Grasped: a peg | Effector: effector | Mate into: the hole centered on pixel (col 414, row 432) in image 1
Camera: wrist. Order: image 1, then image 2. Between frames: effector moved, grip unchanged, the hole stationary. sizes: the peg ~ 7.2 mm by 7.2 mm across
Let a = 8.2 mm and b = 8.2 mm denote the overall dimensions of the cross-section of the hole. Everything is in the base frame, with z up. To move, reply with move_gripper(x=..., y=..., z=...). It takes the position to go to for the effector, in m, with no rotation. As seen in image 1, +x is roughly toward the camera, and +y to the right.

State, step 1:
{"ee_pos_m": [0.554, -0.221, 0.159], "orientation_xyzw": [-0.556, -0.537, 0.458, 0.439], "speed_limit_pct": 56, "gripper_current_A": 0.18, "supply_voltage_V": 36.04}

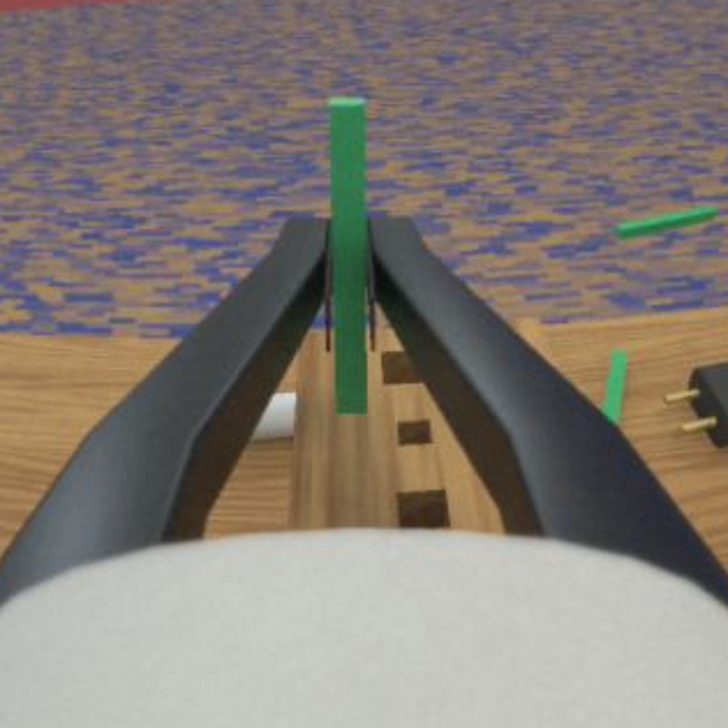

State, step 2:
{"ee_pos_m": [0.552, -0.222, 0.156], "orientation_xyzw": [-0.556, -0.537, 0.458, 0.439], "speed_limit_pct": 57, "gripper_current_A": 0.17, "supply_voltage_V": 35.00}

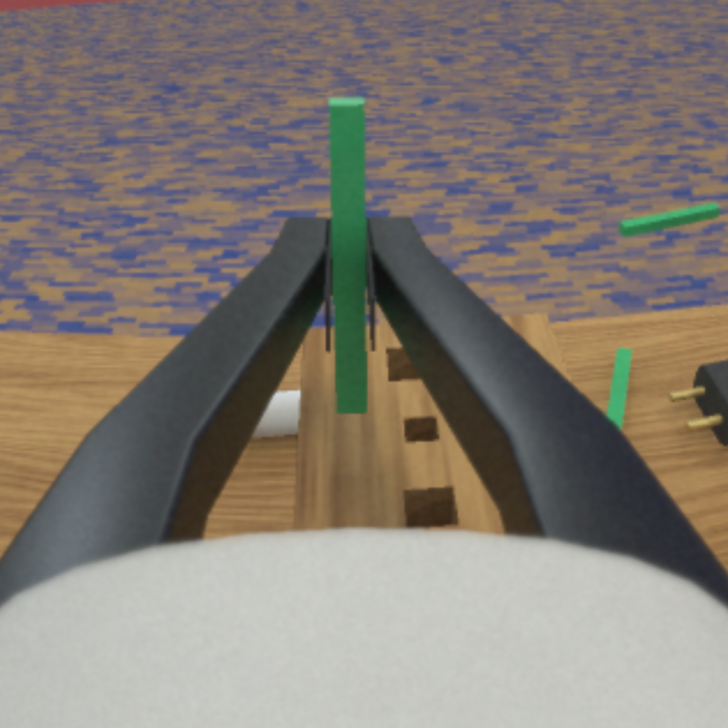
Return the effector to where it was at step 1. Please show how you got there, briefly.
Now at [0.552, -0.222, 0.156]
Move by [0.002, 0.001, 0.003]
x: 0.552 + 0.002 = 0.554
y: -0.222 + 0.001 = -0.221
z: 0.156 + 0.003 = 0.159
Answer: move_gripper(x=0.554, y=-0.221, z=0.159)
